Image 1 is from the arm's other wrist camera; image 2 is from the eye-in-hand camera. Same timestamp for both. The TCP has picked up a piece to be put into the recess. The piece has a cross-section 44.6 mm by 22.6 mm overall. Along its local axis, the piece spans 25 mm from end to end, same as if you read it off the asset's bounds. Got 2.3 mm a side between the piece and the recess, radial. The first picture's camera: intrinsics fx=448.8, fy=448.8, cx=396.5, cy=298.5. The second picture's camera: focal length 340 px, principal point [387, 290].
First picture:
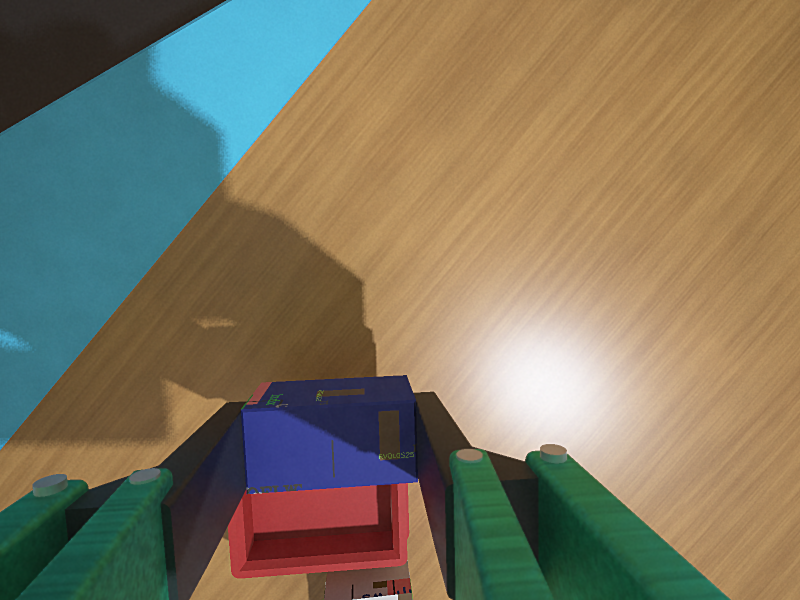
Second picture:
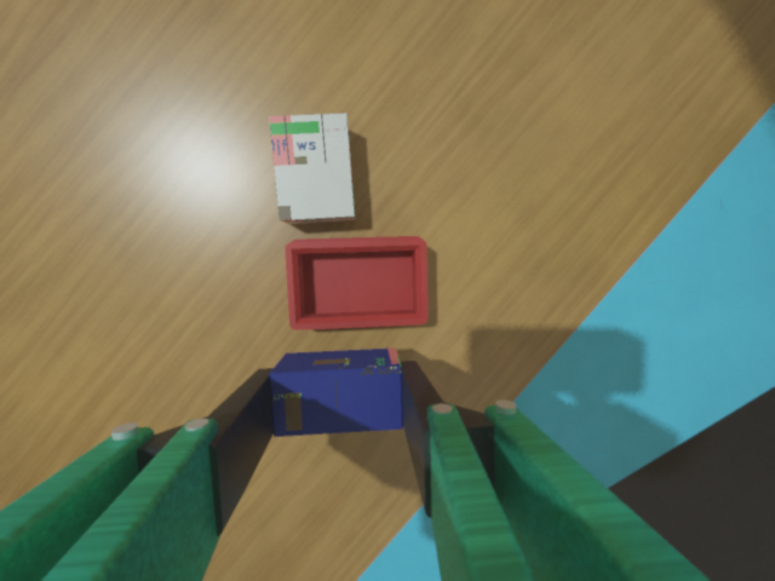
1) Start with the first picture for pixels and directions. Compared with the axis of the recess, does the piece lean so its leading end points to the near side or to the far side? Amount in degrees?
0 degrees
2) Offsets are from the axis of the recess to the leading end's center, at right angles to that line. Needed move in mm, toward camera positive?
-38.5 mm
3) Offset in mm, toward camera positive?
38.5 mm
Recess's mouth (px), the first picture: [318, 521]
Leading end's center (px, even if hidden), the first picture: [336, 413]
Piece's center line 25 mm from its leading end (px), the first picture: [331, 447]
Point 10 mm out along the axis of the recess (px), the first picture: [314, 540]
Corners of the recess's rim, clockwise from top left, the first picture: [239, 486], [391, 476], [393, 553], [244, 565]
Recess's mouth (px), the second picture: [358, 284]
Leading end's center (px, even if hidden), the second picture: [342, 376]
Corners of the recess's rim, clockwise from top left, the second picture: [296, 253], [416, 249], [417, 314], [300, 319]
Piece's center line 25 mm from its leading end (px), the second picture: [337, 402]
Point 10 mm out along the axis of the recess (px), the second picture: [358, 286]
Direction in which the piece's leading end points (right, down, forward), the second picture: [-0.07, -0.10, 0.99]
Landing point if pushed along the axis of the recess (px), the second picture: [343, 373]
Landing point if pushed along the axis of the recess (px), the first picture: [337, 408]
